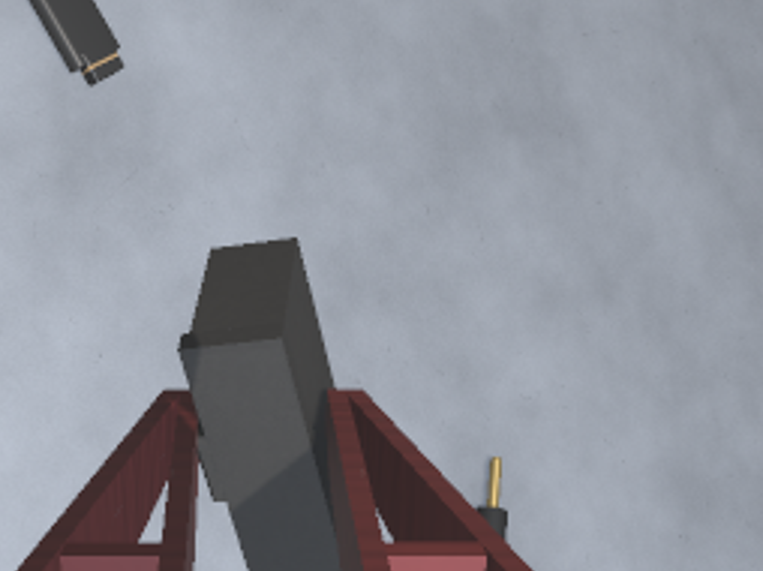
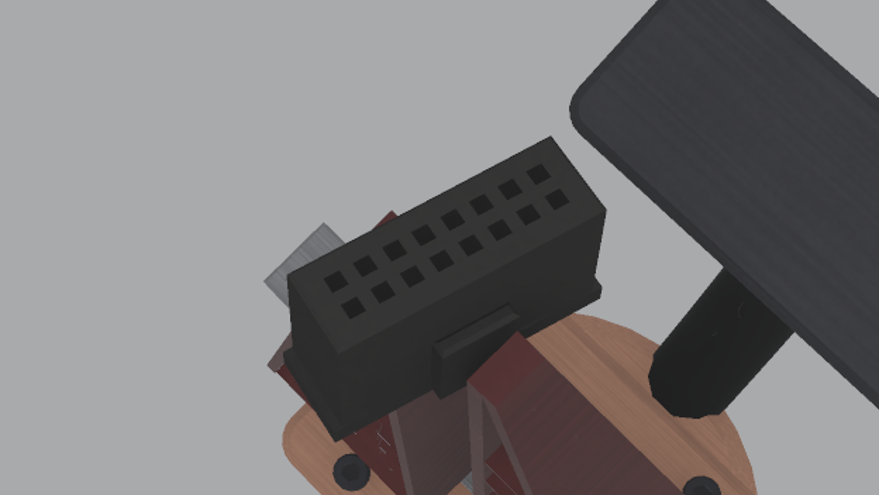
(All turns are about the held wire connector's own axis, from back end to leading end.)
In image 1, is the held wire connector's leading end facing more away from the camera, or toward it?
Away

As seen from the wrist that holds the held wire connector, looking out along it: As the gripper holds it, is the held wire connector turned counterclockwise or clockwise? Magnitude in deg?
13° counterclockwise

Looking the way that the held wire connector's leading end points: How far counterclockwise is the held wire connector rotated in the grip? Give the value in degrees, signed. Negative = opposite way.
13
